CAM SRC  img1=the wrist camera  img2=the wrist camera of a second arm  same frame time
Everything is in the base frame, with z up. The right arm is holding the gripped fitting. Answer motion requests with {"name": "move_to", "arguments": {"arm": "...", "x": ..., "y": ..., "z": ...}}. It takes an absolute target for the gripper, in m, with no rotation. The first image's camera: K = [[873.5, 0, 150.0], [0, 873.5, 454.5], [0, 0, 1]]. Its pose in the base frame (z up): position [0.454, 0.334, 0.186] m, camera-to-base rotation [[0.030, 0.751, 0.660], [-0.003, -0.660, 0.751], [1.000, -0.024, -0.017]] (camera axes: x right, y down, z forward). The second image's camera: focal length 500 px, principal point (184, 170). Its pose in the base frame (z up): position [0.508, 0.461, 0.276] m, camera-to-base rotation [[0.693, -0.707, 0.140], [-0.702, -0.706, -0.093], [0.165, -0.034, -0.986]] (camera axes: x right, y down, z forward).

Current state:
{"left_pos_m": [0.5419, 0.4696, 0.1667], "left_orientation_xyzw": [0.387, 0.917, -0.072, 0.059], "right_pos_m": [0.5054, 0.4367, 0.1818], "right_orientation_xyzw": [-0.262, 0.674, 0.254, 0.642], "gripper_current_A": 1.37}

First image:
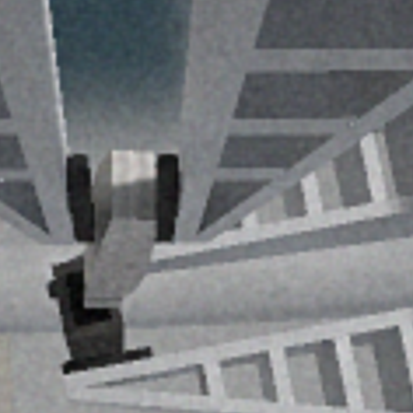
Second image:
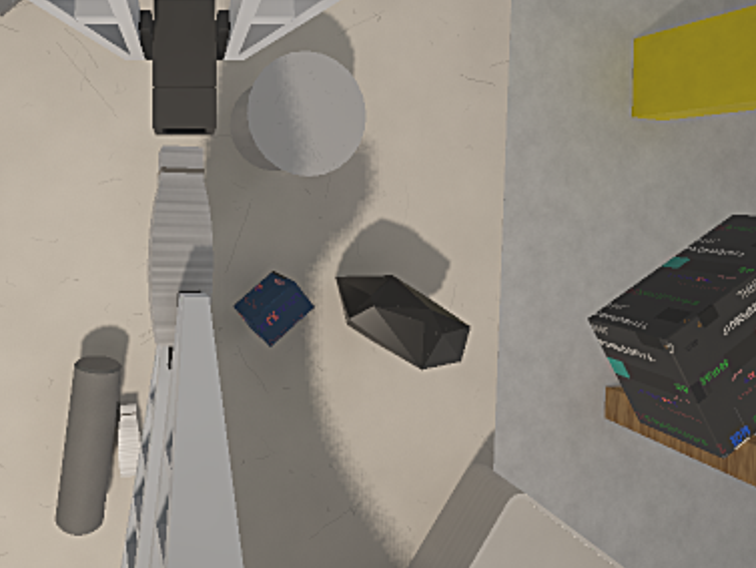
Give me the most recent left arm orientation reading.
[0.387, 0.917, -0.072, 0.059]
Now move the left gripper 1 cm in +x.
{"name": "move_to", "arguments": {"arm": "left", "x": 0.5519, "y": 0.4696, "z": 0.1667}}
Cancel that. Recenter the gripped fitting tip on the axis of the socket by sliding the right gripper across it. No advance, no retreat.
{"name": "move_to", "arguments": {"arm": "right", "x": 0.5061, "y": 0.4358, "z": 0.1795}}
